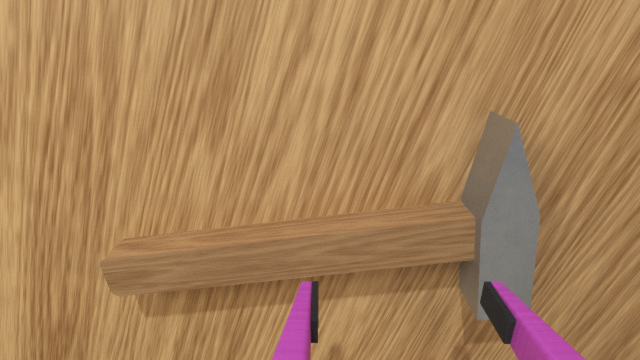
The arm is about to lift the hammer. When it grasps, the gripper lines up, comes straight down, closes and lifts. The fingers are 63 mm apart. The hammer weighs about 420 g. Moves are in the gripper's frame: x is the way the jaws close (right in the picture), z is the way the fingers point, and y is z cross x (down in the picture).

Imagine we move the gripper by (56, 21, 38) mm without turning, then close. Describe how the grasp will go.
It's held firmly, and lifts cleanly.
